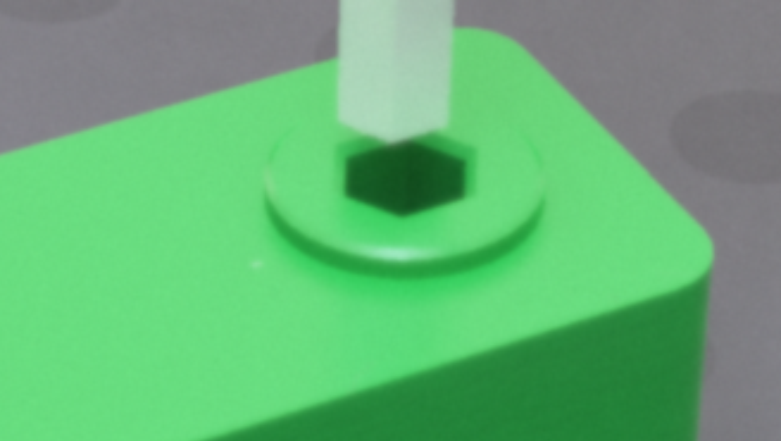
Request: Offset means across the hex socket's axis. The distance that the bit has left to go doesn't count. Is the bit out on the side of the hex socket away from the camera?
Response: Yes
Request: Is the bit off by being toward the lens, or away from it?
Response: Away from the lens, 1.4 mm.
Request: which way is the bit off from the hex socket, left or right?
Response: left
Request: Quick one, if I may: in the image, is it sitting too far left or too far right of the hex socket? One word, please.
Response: left
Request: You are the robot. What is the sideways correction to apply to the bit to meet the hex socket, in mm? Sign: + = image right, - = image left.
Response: +0.7 mm
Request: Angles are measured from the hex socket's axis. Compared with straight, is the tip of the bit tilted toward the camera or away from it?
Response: The tip is tilted 2° away from the camera.
